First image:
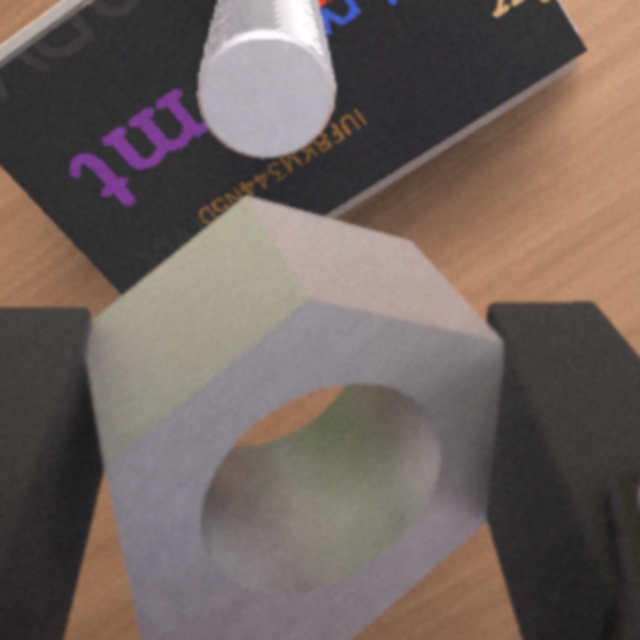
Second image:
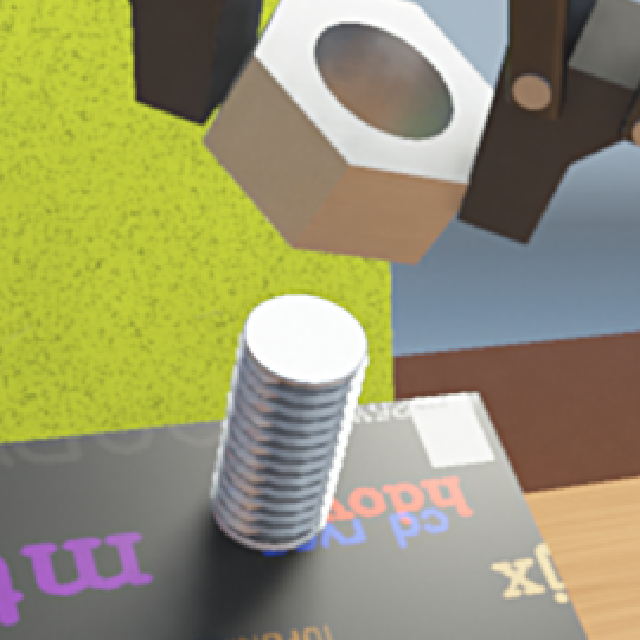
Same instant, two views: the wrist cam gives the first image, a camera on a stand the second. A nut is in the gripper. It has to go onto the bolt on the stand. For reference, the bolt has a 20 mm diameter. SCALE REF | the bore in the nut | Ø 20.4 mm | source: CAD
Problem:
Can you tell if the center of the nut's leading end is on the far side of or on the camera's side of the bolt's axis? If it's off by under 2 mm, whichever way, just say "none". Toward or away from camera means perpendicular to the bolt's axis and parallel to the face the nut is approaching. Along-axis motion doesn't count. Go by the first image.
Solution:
Far side
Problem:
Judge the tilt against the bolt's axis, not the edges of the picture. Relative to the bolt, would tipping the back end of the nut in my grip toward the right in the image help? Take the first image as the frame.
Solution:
No
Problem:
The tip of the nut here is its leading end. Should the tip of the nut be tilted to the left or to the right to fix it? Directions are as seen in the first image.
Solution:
The tip should be tilted to the right.
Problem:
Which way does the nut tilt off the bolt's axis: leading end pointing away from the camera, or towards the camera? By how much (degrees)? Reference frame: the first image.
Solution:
1.1° away
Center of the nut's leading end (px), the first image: (264, 360)
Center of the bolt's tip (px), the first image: (266, 98)
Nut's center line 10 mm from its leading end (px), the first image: (297, 430)
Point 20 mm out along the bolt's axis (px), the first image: (265, 160)
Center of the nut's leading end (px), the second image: (327, 164)
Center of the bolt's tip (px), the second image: (305, 337)
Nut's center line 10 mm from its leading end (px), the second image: (360, 115)
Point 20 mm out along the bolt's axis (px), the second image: (327, 241)
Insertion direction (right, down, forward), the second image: [-0.25, 0.70, 0.67]
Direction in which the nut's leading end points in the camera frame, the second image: [-0.52, 0.58, 0.63]
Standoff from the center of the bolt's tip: 42.3 mm
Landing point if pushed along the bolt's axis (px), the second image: (280, 381)
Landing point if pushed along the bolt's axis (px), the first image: (265, 167)
